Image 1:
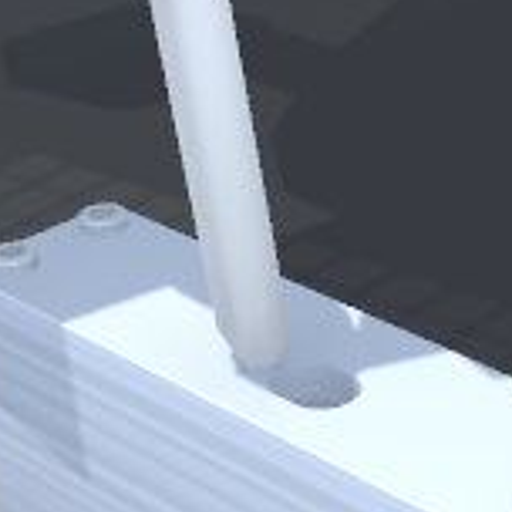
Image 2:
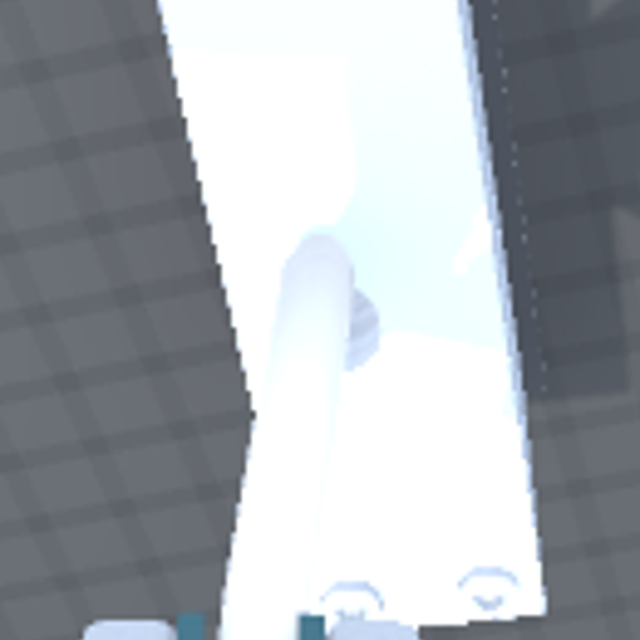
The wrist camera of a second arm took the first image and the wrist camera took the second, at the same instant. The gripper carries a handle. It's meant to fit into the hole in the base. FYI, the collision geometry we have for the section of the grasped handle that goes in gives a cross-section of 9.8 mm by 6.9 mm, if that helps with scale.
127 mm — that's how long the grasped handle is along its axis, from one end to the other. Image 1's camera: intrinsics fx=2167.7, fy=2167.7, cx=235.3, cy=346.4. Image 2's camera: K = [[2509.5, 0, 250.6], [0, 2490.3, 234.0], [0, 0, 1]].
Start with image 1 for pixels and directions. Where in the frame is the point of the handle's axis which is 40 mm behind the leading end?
(196, 37)

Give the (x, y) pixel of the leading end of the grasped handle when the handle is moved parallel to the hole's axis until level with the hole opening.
(258, 359)

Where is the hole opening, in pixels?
(314, 385)

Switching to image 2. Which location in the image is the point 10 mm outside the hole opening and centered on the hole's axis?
(337, 400)

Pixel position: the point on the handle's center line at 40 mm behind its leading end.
(272, 570)

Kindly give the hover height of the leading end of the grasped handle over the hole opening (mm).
0 mm

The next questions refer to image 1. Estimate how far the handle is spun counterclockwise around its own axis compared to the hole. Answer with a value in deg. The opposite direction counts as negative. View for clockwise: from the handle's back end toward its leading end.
-13

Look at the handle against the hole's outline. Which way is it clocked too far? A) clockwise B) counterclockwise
A

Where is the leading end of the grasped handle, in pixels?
(258, 356)

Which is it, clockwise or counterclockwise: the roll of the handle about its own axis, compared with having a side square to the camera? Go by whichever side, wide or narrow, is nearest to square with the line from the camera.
Counterclockwise

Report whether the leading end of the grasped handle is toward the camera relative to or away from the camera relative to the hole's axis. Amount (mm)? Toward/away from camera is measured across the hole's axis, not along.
Away, 7 mm

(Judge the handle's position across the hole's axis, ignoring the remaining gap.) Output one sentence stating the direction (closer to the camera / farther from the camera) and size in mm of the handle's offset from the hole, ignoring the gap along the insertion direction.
The handle is 7 mm farther from the camera.

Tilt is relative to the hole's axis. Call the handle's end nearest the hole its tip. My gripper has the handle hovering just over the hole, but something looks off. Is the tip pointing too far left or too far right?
Too far right.

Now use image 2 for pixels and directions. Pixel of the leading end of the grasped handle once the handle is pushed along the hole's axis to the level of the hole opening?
(321, 255)

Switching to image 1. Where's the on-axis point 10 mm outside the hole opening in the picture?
(308, 306)

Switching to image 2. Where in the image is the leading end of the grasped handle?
(321, 258)

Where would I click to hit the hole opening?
(336, 329)

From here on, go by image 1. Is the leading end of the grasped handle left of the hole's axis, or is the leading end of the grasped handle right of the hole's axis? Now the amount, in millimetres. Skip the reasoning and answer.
Left, 6 mm

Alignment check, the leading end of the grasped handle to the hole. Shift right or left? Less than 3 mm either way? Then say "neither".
Right

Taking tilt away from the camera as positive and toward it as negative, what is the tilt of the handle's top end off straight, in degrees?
-3°

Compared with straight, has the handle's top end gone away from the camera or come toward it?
Toward

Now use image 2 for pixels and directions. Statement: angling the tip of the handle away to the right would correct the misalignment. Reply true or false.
false
